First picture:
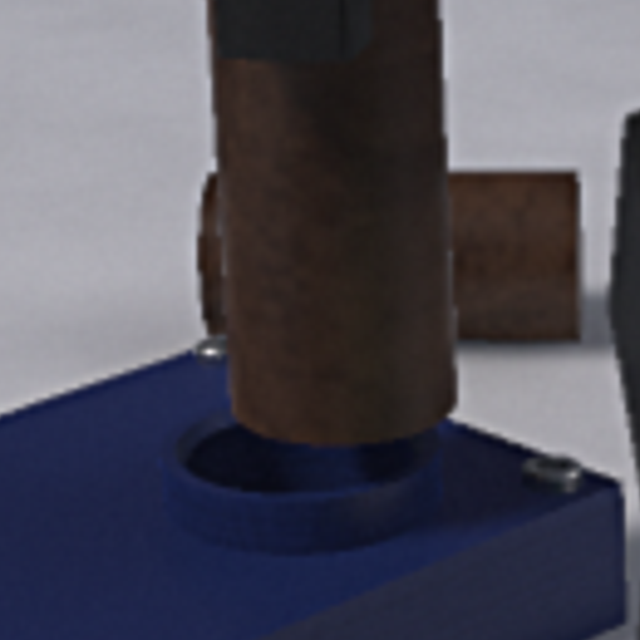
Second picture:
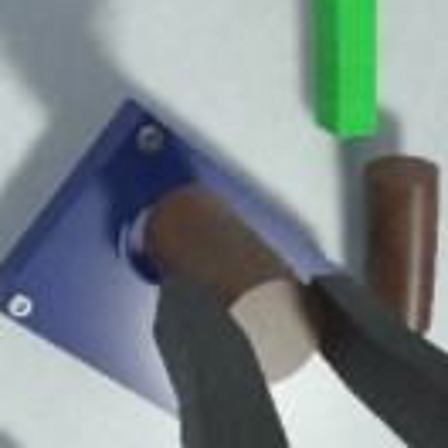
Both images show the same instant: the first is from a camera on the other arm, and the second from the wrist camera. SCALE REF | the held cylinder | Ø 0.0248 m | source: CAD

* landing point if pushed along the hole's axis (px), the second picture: [180, 221]

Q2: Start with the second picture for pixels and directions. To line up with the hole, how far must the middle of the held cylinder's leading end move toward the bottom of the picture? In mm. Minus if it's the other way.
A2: 6
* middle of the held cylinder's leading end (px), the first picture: [344, 401]
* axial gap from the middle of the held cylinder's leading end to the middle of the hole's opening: 6 mm

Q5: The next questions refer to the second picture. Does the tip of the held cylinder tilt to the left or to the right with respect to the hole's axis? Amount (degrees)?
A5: 0°
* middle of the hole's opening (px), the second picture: [174, 241]
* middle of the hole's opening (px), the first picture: [299, 443]
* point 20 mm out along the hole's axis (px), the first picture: [289, 272]
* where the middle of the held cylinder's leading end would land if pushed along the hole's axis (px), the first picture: [346, 450]
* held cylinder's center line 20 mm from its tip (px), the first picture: [334, 226]
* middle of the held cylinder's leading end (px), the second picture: [187, 230]

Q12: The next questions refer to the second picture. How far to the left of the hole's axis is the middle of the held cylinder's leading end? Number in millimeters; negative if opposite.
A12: -1

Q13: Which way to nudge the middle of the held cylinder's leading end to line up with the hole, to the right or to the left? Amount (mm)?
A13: 1 mm left
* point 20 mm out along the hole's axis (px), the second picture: [199, 273]
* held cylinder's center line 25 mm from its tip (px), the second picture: [221, 272]
